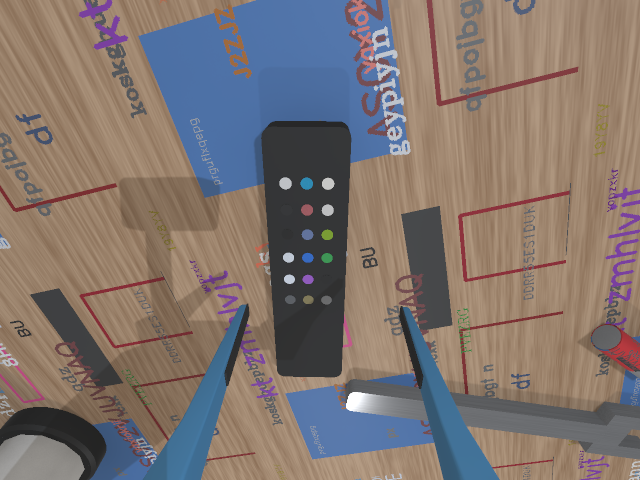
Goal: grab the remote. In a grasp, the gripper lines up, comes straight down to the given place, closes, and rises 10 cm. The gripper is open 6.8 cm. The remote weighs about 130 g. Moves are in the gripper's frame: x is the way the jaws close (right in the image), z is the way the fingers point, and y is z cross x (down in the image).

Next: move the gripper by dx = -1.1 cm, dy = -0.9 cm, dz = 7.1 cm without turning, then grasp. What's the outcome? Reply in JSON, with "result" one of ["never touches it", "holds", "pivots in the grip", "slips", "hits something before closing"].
{"result": "holds"}

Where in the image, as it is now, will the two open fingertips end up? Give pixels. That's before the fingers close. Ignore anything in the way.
(252, 225) and (362, 226)
